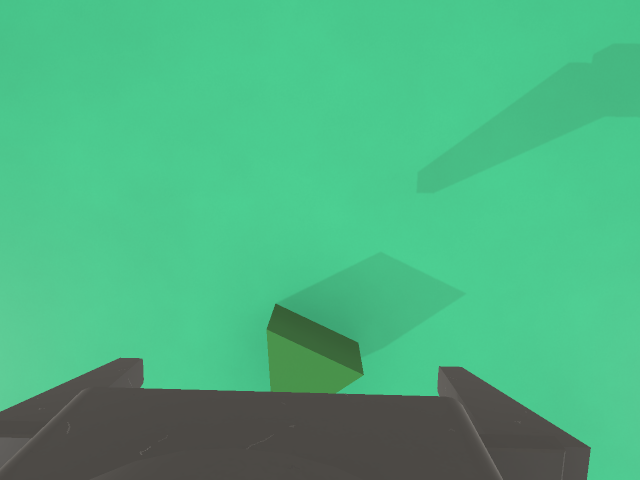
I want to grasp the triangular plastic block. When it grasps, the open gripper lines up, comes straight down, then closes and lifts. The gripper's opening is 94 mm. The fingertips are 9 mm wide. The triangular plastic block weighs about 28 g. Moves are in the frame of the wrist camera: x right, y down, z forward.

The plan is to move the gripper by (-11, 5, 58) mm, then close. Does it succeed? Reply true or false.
true

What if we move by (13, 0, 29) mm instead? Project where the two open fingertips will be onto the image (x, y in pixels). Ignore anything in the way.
(205, 349) and (454, 356)

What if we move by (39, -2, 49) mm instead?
(277, 335) and (503, 341)

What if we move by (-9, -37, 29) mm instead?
(145, 253) and (394, 259)

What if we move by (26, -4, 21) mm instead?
(235, 343) and (496, 350)
